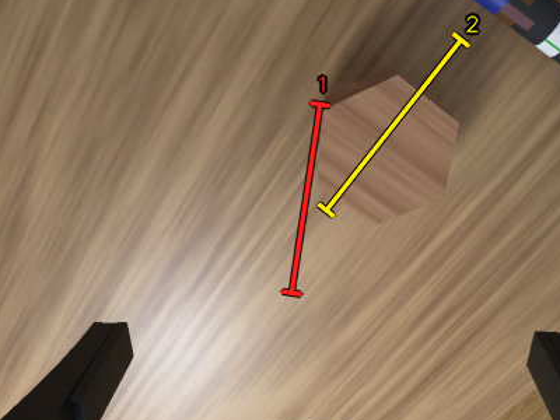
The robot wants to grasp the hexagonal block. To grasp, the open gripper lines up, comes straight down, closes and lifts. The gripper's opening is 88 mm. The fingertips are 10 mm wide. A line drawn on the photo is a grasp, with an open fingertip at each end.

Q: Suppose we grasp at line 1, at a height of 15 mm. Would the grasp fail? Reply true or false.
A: true
